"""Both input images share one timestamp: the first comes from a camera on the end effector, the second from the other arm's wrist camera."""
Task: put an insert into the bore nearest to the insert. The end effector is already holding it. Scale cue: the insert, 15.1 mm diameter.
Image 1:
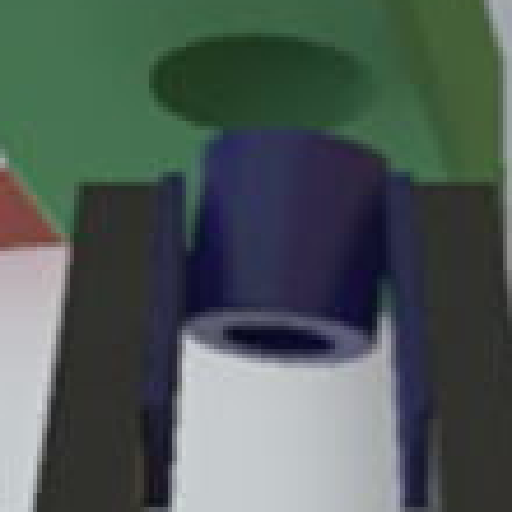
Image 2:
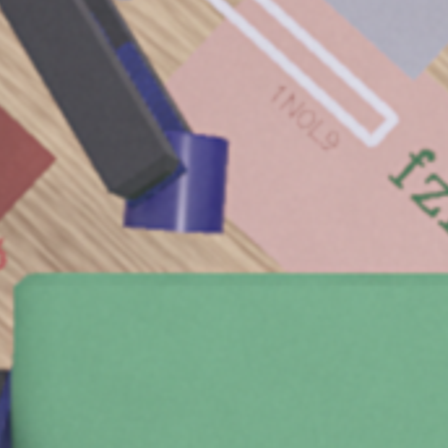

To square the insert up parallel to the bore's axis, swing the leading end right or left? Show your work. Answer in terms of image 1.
Leading end at [297, 162]
10 mm back along its center line: [284, 286]
If it were straight, that would be at [293, 283]
The difference has a component of 8.6 px left
At about 13.25 px/mm, that's 8.6 / 13.25 = 0.6 mm
Its tail end leans asin(0.6 / 10) = 3° that way, so its leading end points right
=> left
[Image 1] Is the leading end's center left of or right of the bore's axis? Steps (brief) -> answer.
Leading end at [297, 162], bore at [263, 87]
Gap along the axis ≈ 7.5 mm
Pushed straight in, it lands at [300, 76]
Its miss has a component of 37.2 px right
Scale that way ≈ 12.6 px/mm
Offset = 37.2 / 12.6 = 3.0 mm
=> right
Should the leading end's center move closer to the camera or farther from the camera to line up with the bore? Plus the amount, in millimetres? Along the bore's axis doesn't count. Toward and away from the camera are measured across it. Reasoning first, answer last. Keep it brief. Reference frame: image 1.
Image 1: leading end at [297, 162], bore at [263, 87]
Image 2: leading end at [173, 231], bore at [181, 281]
Let g be the gap along the axis, d the offset away from image 1's camera, and s the offset to the right in image 1
s ≈ 2.9 mm
In image 1 it looks 5.7 mm out along the axis: 0.89 g + 0.45 d = 5.7
In image 2 it looks -1.2 mm across the axis (right is positive): 0.95 d + 0.31 s = -1.2
Solving: g = 7.5 mm, d = -2.2 mm
=> 2.2 mm farther
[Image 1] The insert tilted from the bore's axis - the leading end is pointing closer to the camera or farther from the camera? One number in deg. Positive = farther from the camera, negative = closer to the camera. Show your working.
If it were straight, the insert would be seen about 65° from end-on
It's seen about 70° from end-on
Its tail end leans 70 - 65 = 5° farther from the camera, so its leading end points closer to the camera
=> -5
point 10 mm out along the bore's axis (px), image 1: [258, 202]
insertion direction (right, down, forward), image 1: [0.04, -0.88, 0.47]
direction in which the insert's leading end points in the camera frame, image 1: [0.10, -0.91, 0.39]
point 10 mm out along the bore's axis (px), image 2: [181, 212]
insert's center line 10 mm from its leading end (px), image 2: [177, 163]
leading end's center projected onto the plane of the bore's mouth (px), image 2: [173, 282]
